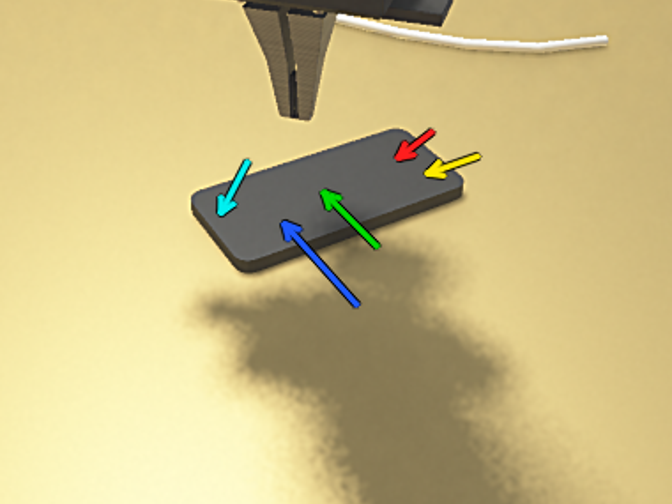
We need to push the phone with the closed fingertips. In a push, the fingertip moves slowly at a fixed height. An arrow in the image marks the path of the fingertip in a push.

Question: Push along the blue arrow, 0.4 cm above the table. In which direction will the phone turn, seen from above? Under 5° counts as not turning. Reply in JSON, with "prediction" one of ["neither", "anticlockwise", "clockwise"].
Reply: {"prediction": "clockwise"}
